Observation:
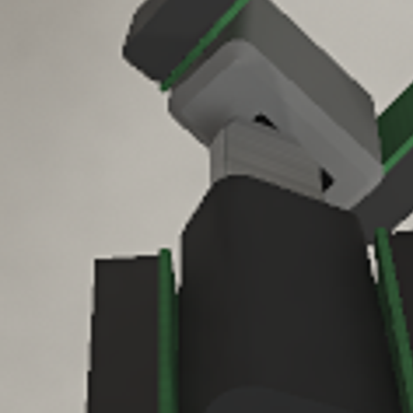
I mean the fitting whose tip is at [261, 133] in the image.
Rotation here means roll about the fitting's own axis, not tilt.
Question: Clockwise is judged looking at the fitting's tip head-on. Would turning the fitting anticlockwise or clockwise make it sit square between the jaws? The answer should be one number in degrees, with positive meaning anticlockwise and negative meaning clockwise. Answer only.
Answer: -32
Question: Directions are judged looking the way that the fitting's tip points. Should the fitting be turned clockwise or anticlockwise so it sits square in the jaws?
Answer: anticlockwise
